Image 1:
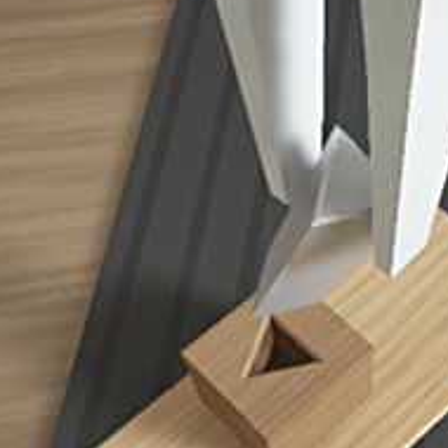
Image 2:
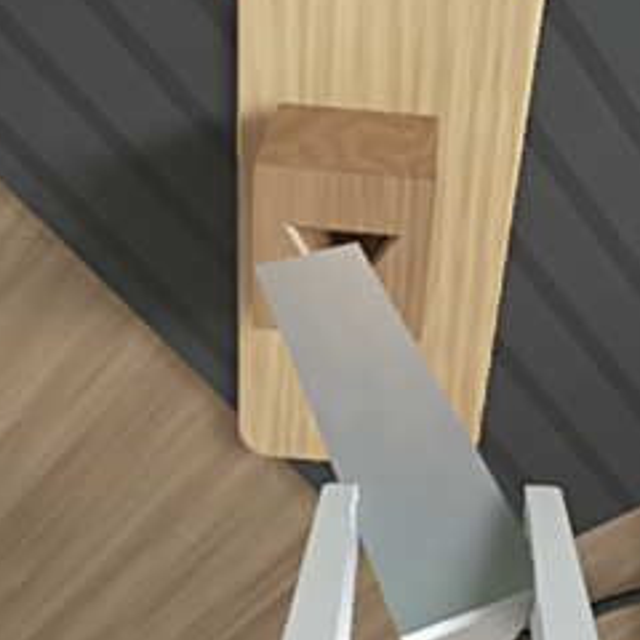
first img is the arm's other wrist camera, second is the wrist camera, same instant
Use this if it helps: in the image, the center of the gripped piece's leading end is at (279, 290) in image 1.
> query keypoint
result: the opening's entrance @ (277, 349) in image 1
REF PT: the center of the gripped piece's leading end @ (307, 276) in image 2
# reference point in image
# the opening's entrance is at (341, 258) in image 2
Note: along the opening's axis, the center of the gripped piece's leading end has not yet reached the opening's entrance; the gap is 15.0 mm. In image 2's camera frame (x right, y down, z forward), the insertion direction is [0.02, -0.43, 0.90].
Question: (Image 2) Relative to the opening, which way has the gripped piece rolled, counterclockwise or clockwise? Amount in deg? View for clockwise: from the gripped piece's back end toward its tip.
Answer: 5° counterclockwise
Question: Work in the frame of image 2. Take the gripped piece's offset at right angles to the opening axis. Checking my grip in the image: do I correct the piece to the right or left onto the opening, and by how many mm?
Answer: Right, 5.0 mm
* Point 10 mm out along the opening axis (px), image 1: (273, 328)
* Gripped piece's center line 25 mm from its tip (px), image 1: (300, 260)
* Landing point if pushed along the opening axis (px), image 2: (318, 227)
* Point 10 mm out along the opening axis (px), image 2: (334, 290)
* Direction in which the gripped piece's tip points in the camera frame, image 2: [-0.38, -0.45, 0.81]
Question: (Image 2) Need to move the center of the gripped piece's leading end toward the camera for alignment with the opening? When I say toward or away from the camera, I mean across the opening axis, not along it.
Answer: No
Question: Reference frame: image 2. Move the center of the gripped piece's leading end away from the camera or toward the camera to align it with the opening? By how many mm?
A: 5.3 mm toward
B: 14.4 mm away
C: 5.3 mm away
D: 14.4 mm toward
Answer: C
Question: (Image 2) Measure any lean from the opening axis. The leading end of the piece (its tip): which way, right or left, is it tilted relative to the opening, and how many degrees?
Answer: Left, 23°
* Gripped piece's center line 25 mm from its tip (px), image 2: (355, 378)
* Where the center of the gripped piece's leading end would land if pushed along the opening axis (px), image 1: (284, 323)
